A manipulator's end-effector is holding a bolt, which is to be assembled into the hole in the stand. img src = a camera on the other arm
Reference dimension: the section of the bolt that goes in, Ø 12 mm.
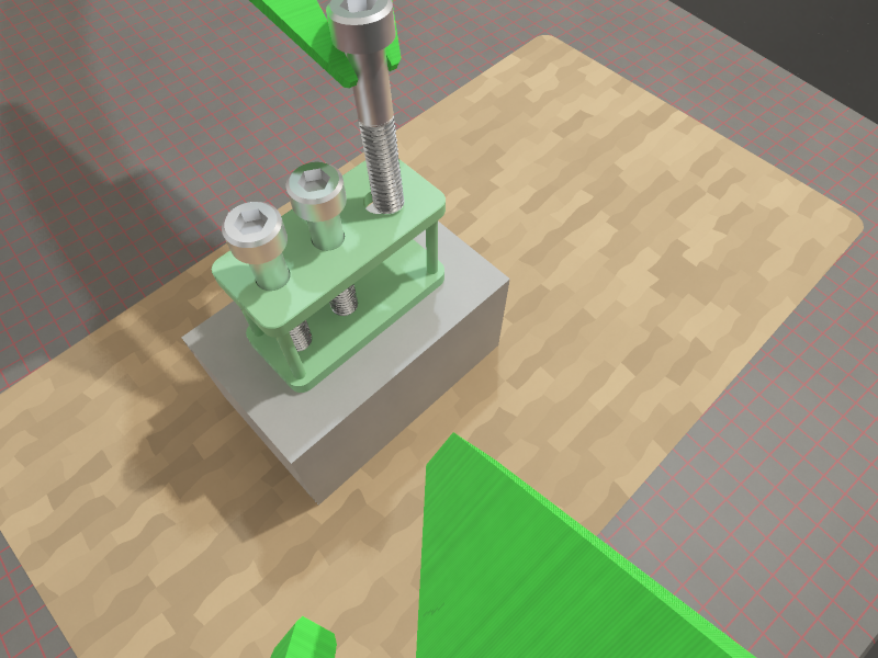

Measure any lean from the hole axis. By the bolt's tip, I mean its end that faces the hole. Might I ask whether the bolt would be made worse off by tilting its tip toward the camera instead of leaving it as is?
Yes
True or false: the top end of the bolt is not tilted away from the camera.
False
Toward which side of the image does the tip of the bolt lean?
Right
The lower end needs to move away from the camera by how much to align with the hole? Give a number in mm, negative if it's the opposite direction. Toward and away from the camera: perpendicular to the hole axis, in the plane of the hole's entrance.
2.4
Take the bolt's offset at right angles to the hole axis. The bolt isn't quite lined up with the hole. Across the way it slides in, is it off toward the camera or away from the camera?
toward
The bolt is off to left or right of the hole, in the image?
Right
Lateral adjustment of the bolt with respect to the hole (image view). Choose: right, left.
Left
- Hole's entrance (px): [379, 201]
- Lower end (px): [389, 204]
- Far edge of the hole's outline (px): [378, 189]
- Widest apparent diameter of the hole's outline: 32 px
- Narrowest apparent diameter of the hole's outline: 24 px
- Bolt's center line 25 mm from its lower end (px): [380, 150]
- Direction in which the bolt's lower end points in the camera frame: [0.05, 0.57, 0.82]
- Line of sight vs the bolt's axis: 47 deg
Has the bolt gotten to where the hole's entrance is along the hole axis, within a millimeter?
Yes
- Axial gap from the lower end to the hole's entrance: 0.7 mm
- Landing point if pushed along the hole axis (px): [389, 205]
